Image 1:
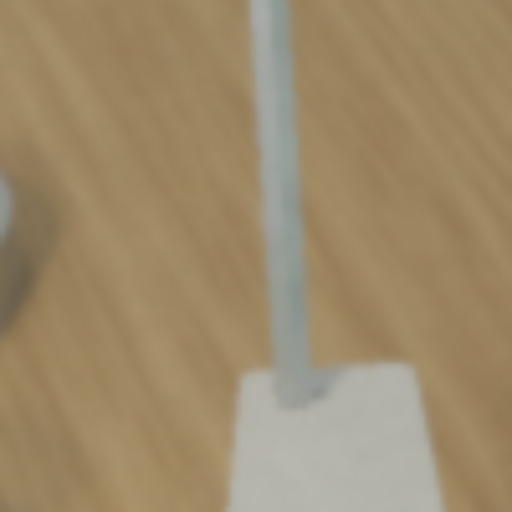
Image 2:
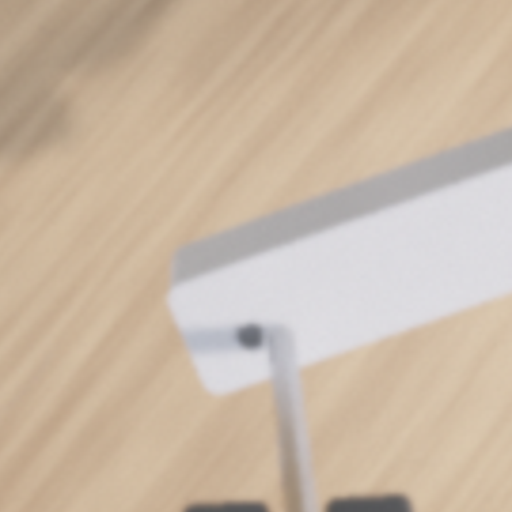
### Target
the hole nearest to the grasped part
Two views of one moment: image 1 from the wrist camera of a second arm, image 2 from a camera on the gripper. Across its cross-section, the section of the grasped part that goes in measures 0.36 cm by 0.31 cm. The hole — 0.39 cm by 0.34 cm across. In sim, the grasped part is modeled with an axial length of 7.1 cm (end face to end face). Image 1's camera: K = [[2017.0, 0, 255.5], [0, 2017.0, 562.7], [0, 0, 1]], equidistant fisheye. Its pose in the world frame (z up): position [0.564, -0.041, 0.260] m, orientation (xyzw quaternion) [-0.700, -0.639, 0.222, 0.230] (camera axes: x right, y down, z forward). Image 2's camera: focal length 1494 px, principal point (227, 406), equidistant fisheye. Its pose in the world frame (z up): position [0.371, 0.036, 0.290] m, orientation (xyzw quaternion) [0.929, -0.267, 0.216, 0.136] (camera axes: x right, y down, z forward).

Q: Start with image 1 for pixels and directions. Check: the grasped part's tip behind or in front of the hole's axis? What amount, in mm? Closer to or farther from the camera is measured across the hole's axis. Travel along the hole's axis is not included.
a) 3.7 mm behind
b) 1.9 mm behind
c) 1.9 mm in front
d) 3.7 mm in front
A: d

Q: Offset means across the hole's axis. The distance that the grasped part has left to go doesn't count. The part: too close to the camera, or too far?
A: Too close

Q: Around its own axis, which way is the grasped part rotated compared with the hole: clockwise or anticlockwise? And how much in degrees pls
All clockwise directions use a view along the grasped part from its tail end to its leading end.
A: Hard to tell from this view: probably between 12° clockwise and 21° anticlockwise. A closer look or another angle would help.

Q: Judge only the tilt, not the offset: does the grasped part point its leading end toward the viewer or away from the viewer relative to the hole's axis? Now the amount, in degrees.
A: 0°
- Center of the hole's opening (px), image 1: (307, 392)
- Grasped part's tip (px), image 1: (293, 403)
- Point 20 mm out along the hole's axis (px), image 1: (294, 176)
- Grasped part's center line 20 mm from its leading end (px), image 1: (279, 183)
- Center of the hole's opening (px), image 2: (250, 337)
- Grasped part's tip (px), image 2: (280, 336)
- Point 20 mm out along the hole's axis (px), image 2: (254, 400)
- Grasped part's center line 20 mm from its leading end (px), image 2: (288, 399)
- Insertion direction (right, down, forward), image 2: [-0.01, -0.41, 0.91]
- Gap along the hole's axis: 0.1 mm
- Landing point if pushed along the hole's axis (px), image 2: (280, 335)
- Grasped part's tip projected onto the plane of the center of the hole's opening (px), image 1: (293, 405)

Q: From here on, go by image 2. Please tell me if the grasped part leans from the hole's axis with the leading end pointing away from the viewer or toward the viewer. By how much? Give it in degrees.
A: 0°
